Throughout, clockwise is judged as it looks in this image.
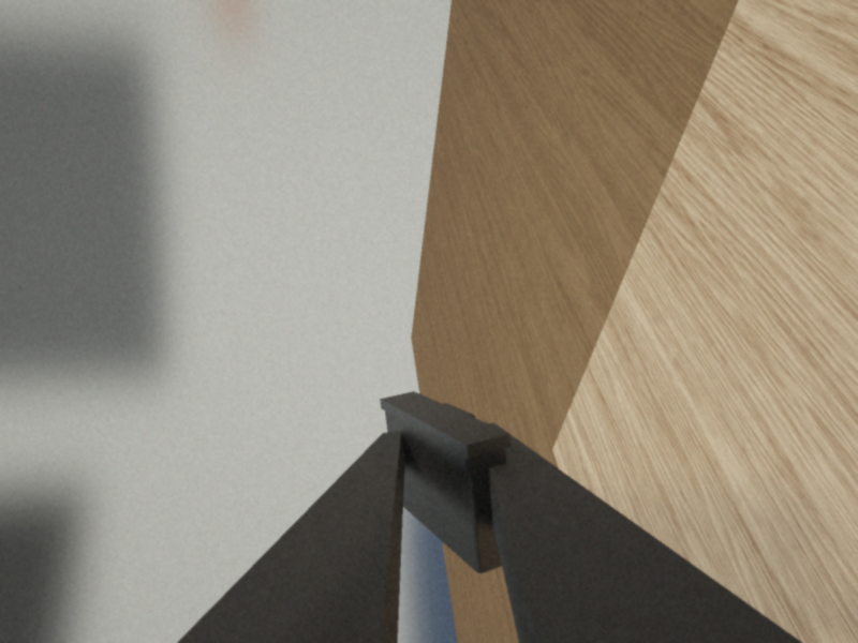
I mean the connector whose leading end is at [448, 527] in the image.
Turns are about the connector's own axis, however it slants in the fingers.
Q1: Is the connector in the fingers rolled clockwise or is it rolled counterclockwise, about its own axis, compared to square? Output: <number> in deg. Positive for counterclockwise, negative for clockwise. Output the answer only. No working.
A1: +25

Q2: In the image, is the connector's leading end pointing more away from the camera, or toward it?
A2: Away

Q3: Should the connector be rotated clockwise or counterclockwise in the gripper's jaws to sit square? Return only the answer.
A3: Clockwise
